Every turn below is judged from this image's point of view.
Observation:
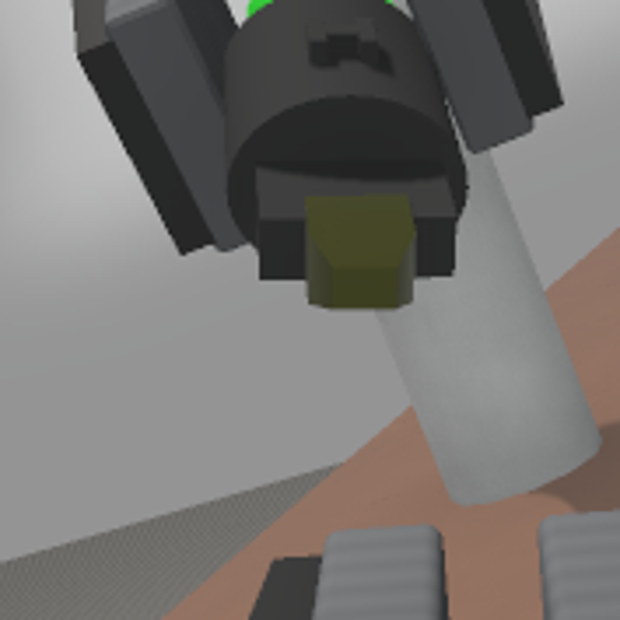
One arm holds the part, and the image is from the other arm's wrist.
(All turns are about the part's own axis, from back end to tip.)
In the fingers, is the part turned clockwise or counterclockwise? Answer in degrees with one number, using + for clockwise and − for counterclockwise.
23.1
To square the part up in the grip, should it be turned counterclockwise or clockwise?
Counterclockwise
